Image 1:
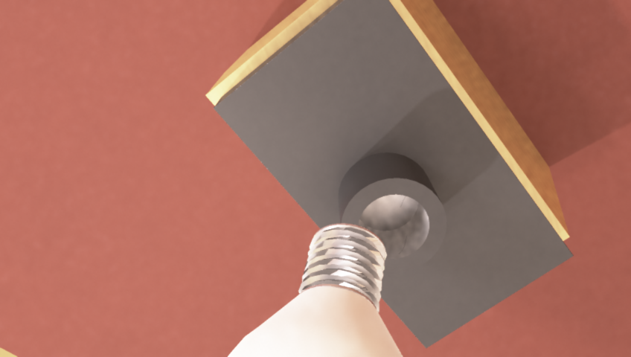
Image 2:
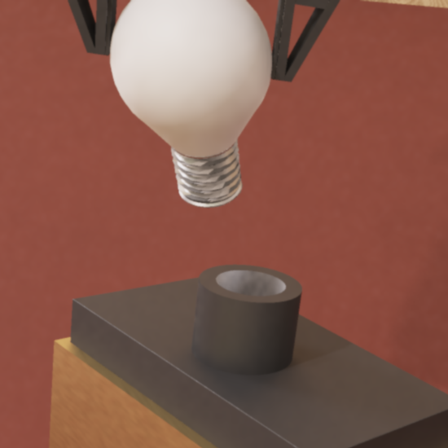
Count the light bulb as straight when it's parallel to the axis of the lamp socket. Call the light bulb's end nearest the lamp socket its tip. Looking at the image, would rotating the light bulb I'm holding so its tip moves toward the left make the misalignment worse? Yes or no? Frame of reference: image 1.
No
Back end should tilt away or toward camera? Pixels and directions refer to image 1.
toward
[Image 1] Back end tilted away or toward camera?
away
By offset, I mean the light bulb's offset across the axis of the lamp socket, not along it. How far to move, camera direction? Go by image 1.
7.4 mm away from the camera.
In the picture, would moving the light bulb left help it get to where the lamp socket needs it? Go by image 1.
No
